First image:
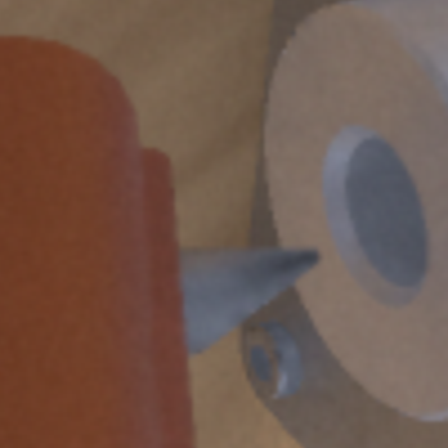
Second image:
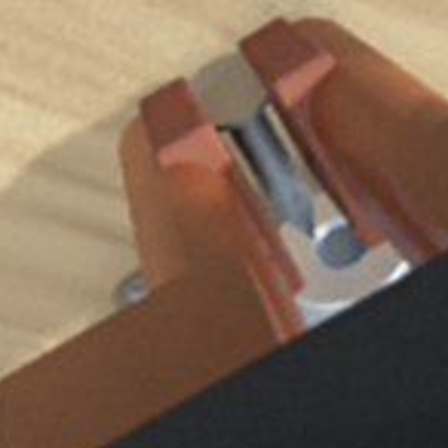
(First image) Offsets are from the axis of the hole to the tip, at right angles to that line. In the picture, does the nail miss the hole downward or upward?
It misses downward in the picture.
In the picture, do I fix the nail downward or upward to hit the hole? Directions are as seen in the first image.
Fix it upward in the picture.
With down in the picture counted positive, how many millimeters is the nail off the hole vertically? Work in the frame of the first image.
1.0 mm
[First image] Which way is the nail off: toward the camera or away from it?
Away from the camera, 3.1 mm.
